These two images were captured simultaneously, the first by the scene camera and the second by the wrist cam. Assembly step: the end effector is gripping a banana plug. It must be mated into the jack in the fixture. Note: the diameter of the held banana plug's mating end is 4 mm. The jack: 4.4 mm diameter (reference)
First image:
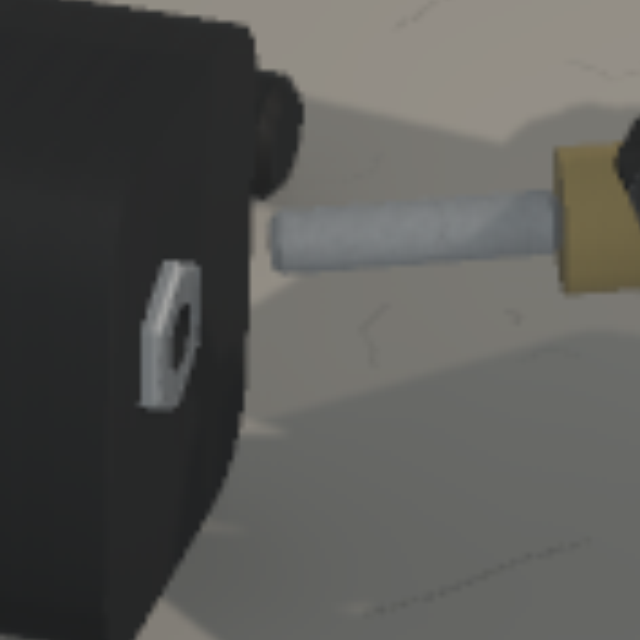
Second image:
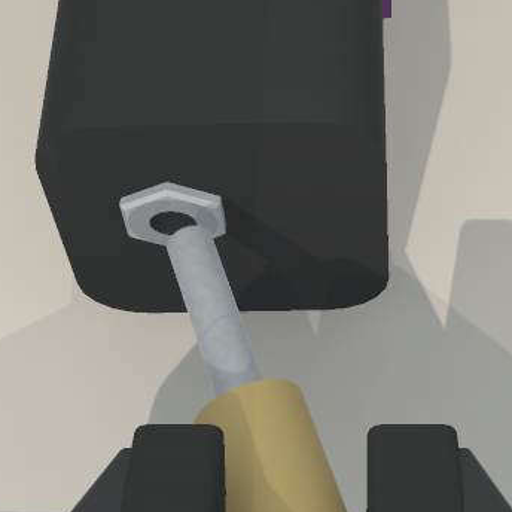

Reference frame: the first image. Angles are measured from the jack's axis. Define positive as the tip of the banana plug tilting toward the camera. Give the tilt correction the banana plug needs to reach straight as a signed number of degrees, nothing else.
-15
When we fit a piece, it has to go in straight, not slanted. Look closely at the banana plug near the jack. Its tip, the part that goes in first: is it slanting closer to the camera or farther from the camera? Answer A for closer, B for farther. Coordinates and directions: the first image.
A
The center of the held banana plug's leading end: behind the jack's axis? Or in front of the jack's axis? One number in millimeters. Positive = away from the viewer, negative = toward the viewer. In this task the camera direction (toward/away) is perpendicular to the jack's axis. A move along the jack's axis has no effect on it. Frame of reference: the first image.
-1
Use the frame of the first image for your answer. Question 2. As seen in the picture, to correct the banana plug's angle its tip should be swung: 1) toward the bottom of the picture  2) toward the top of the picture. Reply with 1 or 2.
2
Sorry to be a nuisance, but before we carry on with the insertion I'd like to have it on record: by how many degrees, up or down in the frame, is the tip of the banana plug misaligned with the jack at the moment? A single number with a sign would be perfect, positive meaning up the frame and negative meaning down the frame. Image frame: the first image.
-14°
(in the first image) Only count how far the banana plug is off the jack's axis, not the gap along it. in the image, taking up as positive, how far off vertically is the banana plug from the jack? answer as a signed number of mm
+7 mm
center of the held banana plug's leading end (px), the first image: (269, 243)
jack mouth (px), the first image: (180, 337)
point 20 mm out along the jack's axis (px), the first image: (489, 390)
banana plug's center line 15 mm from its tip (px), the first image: (511, 225)
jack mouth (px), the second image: (173, 223)
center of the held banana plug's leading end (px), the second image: (187, 235)
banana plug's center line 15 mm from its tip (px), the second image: (237, 381)
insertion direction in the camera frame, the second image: [0.00, -0.78, 0.63]
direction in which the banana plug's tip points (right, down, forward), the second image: [-0.33, -0.67, 0.66]
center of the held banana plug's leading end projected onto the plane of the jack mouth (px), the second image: (190, 186)
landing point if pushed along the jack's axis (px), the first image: (193, 231)
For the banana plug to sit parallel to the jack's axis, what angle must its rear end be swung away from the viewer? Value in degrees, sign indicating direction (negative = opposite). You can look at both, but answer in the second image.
8
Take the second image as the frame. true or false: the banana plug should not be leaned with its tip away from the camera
true
